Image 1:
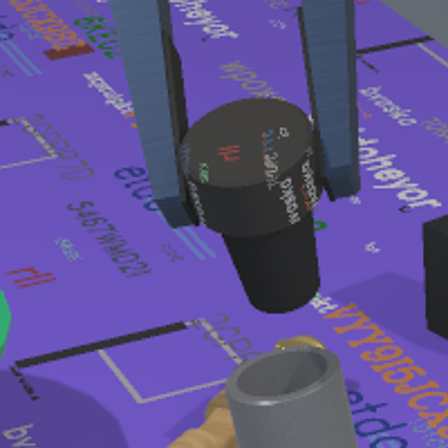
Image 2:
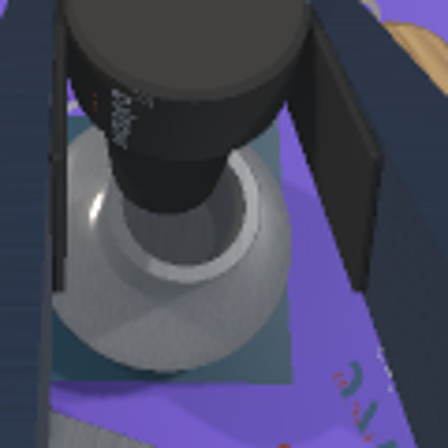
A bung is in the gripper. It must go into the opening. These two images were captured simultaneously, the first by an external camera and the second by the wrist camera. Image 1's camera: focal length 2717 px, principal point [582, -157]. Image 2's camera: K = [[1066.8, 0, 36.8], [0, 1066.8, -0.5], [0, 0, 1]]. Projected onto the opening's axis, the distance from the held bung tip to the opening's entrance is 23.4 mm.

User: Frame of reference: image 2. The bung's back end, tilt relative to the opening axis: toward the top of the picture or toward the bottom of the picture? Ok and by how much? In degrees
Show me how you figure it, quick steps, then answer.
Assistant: Tip at [165, 164]
30 mm back along its center line: [177, 63]
If it were straight, that would be at [183, 126]
The difference has a component of 65.5 px toward the top of the picture
At about 7.21 px/mm, that's 65.5 / 7.21 = 9.1 mm
Its back end leans asin(9.1 / 30) = 18° that way, so its tip points toward the bottom of the picture
Answer: 18° up
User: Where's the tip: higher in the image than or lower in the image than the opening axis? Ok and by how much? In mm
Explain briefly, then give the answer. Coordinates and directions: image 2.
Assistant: Tip at [165, 164], opening at [183, 203]
Gap along the axis ≈ 23.4 mm
Pushed straight in, it lands at [154, 186]
Its miss has a component of 17.5 px toward the top of the picture
Scale that way ≈ 5.58 px/mm
Offset = 17.5 / 5.58 = 3.1 mm
Answer: 3.1 mm higher
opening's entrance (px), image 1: [282, 373]
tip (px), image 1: [283, 287]
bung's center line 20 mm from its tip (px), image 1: [267, 225]
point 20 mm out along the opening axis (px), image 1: [265, 298]
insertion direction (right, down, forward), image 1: [0.17, 0.94, 0.28]
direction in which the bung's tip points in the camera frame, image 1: [0.13, 0.82, 0.56]
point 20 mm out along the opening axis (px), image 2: [195, 186]
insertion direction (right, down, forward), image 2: [0.03, 0.32, 0.95]
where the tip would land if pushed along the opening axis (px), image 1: [303, 375]
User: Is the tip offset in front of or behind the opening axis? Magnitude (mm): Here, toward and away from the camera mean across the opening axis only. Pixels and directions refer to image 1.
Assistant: 3.7 mm in front
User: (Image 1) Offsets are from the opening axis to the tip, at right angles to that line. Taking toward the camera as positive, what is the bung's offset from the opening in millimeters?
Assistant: 3.7 mm
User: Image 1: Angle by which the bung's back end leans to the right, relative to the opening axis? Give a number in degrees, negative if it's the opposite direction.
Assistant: -2
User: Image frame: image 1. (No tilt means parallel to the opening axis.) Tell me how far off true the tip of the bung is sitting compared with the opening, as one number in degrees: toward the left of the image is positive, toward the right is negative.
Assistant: -2°
